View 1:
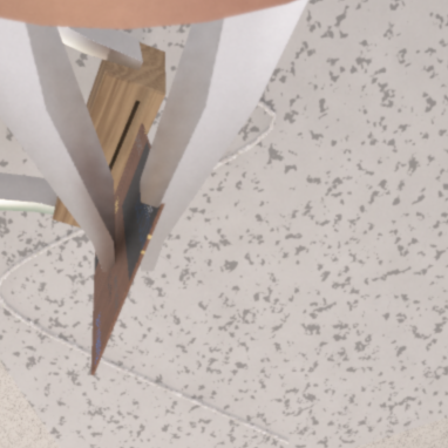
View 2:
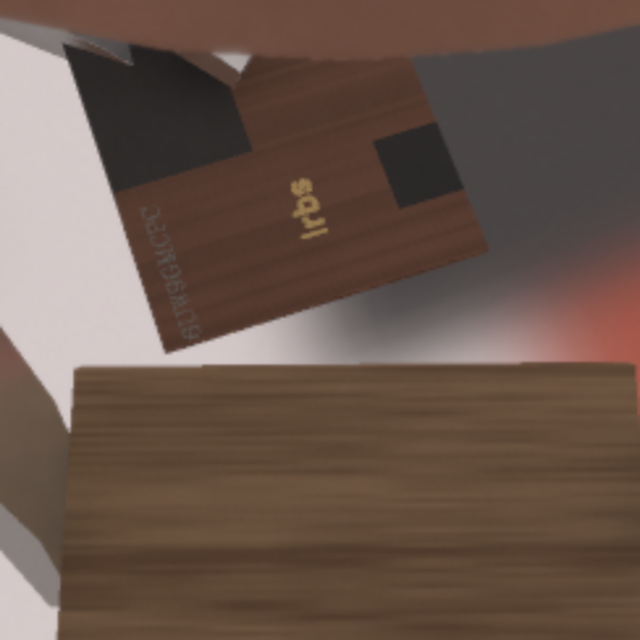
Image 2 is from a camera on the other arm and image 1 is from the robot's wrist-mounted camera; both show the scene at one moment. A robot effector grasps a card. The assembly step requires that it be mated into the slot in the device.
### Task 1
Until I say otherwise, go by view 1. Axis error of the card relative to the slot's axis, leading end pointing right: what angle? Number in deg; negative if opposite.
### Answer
-3

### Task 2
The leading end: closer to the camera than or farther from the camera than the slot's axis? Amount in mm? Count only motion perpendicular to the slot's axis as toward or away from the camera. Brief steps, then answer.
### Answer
View 1: leading end at (118, 188), slot at (114, 156)
View 2: leading end at (328, 302), slot at (321, 408)
Let g be the gap along the axis, d the offset away from view 1's camera, and s the offset to the right in view 1
s ≈ 2.6 mm
In view 1 it looks 12.0 mm out along the axis: 0.55 g + 0.84 d - 0.01 s = 12.0
In view 2 it looks 16.6 mm out along the axis: 0.92 g - 0.09 d - 0.39 s = 16.6
Solving: g = 19.3 mm, d = 1.7 mm
Answer: Farther, 1.7 mm

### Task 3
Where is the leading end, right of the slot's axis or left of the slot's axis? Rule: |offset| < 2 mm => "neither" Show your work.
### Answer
Leading end at (118, 188), slot at (114, 156)
Gap along the axis ≈ 19.4 mm
Pushed straight in, it lands at (120, 160)
Its miss has a component of 6.1 px right
Scale that way ≈ 2.37 px/mm
Offset = 6.1 / 2.37 = 2.6 mm
Answer: Right

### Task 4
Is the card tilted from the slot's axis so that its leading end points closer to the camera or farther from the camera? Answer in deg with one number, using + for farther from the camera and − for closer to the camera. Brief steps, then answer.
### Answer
If it were straight, the card would be seen about 36° from end-on
It's seen about 18° from end-on
Its back end leans 36 - 18 = 18° closer to the camera, so its leading end points farther from the camera
Answer: 18

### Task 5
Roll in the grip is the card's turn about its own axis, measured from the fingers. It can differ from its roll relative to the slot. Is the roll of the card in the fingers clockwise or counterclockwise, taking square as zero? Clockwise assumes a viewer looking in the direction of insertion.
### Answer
Clockwise
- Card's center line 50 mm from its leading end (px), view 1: (122, 237)
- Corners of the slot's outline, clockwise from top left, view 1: (135, 101), (140, 102), (97, 204), (93, 203)
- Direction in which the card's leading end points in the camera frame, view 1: [-0.03, -0.40, 0.92]
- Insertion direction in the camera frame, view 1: [0.05, -0.67, 0.74]
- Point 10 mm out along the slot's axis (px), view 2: (321, 347)
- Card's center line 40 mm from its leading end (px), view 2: (251, 93)
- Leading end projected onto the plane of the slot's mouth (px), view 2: (328, 415)
